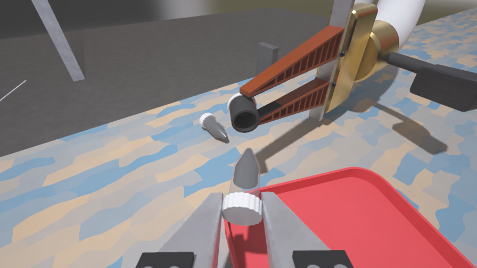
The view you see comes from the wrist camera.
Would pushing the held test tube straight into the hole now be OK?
No. Tilt the held test tube's tail end 14 deg right, pivoting on its tip. Move the held test tube 2.0 mm right and 2.2 mm towards the camera. Then guide it straight in.
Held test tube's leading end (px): [248, 149]
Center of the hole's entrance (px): [245, 121]
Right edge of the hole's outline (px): [257, 119]
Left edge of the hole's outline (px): [234, 124]
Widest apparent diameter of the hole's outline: 23 px
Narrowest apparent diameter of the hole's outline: 19 px
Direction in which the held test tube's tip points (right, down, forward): [0.12, -0.68, 0.72]
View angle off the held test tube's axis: 47 deg
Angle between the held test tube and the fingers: 22 deg
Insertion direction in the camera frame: [-0.11, -0.62, 0.78]
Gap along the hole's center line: 27.4 mm
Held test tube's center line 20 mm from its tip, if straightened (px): [254, 172]
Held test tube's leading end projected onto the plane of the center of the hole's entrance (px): [243, 124]
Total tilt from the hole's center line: 14 deg
